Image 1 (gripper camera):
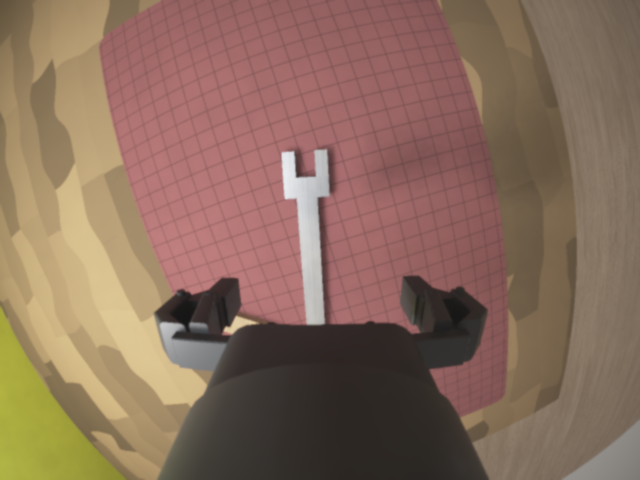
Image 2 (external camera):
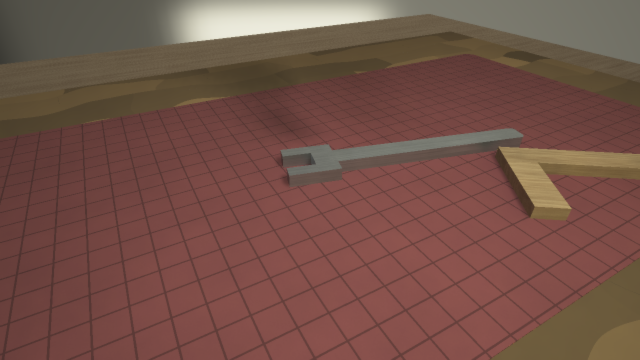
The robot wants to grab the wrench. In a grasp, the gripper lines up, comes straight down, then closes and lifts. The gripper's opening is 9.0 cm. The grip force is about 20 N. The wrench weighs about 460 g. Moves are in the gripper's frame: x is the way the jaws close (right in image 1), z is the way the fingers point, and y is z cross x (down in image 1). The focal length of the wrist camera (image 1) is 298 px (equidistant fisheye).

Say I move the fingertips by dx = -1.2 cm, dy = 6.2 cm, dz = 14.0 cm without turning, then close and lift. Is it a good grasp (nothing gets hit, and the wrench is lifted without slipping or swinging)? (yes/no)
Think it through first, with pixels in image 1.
Open fingertips: (267, 290) and (351, 289)
Their height above the table: 0.6 cm
Way in: clear.
The fingers overlap it by 0.5 cm from their tips.
Width at the pads: 1.8 cm
Once gripped, the pads press on it head-on.
Weight: about 460 g
Center of mass: (311, 256), 3.8 cm horizontally from the middle of where it's gripped
The pads can hold that.
Answer: yes

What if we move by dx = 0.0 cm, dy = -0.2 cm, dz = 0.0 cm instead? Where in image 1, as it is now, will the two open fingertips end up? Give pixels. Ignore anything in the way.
(239, 288) and (401, 286)

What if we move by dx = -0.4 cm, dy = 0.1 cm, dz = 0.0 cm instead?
(232, 292) and (393, 291)

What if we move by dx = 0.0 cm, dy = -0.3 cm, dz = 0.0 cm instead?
(239, 286) and (401, 285)

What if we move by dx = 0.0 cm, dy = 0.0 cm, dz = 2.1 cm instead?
(248, 278) and (392, 277)

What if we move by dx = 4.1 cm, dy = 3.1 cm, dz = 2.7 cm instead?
(314, 317) and (442, 312)

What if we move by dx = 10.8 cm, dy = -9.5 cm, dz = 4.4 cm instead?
(415, 125) and (522, 139)

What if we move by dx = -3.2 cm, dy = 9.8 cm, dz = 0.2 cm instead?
(217, 407) and (340, 412)

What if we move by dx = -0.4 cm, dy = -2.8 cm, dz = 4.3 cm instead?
(247, 226) and (381, 225)
